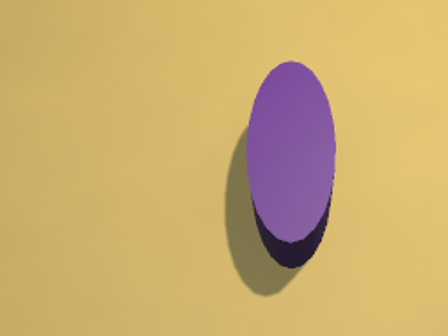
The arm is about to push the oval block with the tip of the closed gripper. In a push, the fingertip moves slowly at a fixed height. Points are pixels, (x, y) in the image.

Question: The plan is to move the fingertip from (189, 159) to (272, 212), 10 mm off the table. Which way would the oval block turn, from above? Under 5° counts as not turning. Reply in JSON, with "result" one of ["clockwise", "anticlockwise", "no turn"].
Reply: {"result": "anticlockwise"}
